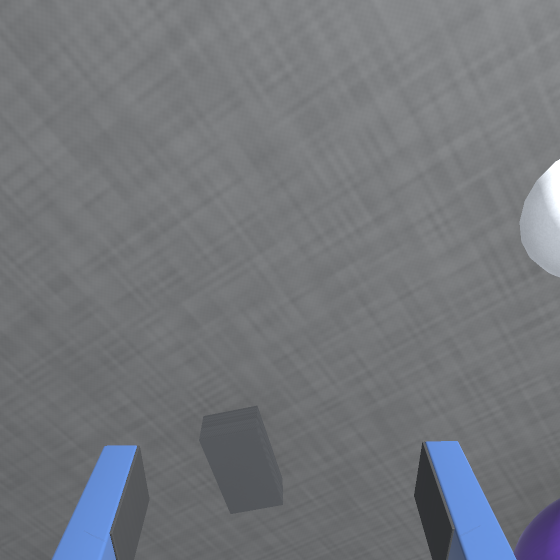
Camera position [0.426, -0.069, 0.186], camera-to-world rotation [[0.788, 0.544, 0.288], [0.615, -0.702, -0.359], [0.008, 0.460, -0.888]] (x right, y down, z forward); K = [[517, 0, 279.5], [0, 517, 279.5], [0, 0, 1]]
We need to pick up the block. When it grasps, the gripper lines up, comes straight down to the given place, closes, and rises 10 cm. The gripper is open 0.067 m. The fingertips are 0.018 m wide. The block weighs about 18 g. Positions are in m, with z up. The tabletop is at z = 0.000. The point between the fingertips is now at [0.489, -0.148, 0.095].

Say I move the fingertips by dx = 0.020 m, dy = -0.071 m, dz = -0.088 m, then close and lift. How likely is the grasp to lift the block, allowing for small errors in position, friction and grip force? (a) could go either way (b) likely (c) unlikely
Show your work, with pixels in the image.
Open fingertips: [145, 427] and [292, 425]
Their height above the table: 0.007 m
Way in: clear.
The fingers overlap it by 0.009 m from their tips.
Width at the pads: 0.029 m
Once gripped, the pads press on it about 10° from head-on.
Weight: about 18 g
Center of mass: [243, 461], 0.020 m horizontally from the middle of where it's gripped
The pads can hold that.
Answer: b
